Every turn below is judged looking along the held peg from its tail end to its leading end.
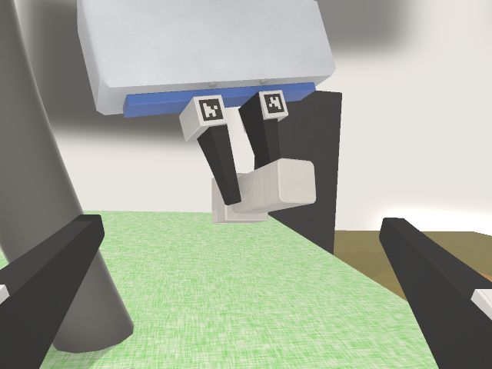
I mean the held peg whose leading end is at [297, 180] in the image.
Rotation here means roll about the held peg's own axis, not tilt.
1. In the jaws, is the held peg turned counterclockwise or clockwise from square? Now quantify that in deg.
15° counterclockwise

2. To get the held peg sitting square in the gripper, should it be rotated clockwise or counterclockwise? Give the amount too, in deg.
15° clockwise

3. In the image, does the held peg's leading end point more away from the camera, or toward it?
toward
